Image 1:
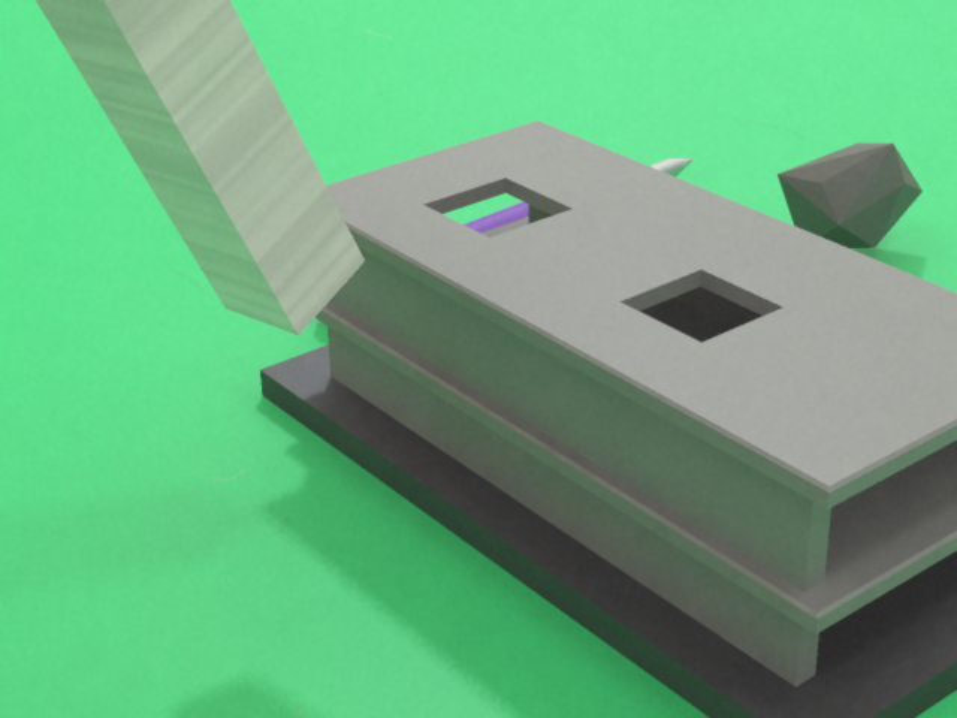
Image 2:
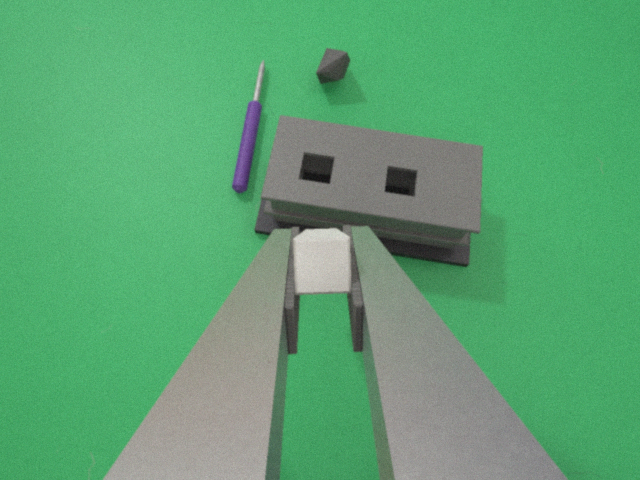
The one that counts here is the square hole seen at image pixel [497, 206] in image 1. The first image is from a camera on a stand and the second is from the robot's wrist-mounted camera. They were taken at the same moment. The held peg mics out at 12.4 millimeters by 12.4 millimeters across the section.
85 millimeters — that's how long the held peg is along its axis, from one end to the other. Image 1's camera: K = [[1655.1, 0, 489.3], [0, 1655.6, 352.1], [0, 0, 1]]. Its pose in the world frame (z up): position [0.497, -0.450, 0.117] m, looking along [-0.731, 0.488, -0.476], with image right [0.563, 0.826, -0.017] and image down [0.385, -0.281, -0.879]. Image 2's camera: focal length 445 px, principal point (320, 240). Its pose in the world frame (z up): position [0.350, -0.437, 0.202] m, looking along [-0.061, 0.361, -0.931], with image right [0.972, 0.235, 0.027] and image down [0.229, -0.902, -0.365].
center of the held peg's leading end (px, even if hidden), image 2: (321, 244)
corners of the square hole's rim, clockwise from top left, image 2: (303, 152), (334, 156), (329, 184), (298, 179)
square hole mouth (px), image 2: (316, 167)
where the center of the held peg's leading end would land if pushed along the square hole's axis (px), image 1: (298, 308)
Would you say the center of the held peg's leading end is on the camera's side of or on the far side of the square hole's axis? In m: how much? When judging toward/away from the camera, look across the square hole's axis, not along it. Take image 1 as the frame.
camera's side, 0.0275 m
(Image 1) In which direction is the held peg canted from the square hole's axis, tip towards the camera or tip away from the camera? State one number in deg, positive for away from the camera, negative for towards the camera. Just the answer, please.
+16
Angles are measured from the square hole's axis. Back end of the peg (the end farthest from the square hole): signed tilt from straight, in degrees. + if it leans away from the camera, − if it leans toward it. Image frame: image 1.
-16°
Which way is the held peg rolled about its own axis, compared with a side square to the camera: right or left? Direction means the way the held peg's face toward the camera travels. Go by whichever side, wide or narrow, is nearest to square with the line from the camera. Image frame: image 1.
right
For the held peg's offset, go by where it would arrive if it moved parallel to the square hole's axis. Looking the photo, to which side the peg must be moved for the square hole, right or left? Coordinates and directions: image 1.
Right
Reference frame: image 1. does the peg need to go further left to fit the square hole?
no
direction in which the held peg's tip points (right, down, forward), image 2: [0.00, -0.05, 1.00]
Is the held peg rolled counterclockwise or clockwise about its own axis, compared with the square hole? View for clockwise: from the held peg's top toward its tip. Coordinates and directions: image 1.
counterclockwise
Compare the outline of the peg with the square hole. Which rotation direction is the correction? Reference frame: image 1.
Clockwise
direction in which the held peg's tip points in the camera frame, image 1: [0.31, 0.66, 0.68]
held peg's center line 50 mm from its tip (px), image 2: (322, 253)
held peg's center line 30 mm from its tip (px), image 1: (184, 89)
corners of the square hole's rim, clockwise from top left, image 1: (423, 204), (505, 177), (572, 208), (489, 237)
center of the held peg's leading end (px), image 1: (296, 288)
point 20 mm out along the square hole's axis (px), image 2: (317, 142)
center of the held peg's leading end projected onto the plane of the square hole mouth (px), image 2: (321, 246)
